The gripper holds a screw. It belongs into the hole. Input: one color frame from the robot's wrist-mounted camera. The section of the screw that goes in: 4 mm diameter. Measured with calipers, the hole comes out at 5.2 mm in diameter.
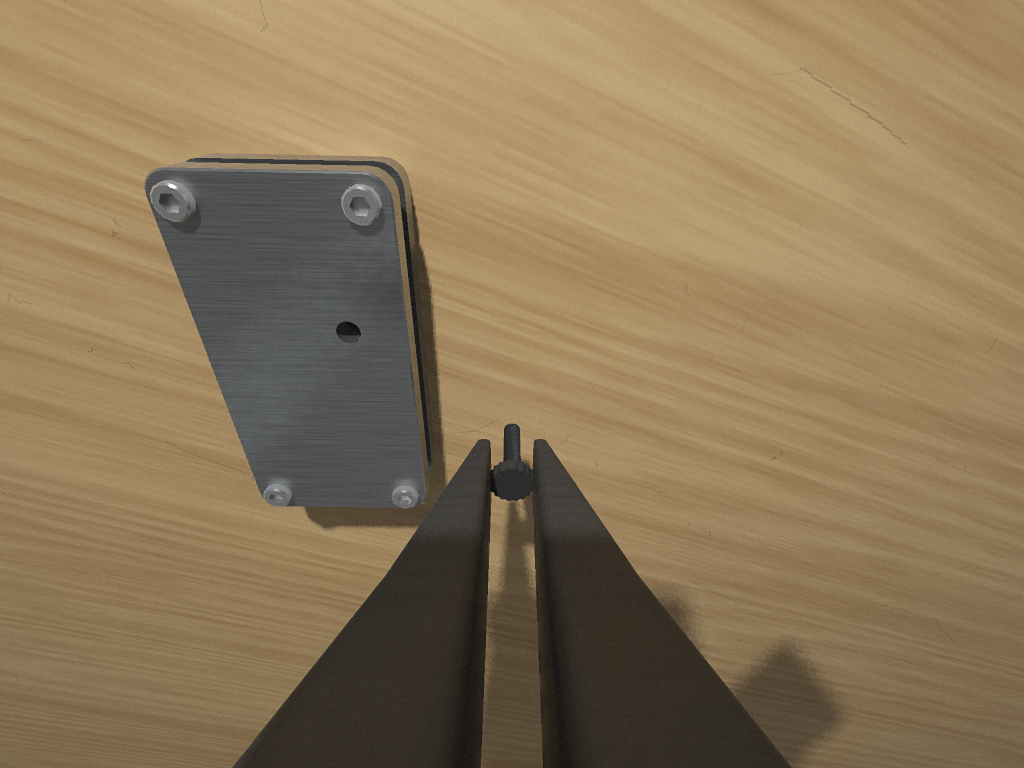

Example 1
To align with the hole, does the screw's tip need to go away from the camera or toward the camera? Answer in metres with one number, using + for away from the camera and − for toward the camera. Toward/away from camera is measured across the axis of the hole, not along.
-0.0155
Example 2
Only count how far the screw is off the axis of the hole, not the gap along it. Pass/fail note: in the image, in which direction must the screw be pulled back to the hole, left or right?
Left
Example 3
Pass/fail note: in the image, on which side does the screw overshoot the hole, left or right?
Right
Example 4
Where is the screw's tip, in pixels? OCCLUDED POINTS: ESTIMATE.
(512, 429)
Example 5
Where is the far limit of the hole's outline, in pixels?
(347, 342)
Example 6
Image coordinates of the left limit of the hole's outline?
(336, 329)
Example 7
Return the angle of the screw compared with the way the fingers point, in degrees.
0°
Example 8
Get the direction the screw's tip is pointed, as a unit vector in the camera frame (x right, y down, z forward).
[0.00, -0.55, 0.83]
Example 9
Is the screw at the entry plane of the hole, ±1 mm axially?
yes
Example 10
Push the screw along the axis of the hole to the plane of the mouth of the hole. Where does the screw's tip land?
(512, 428)
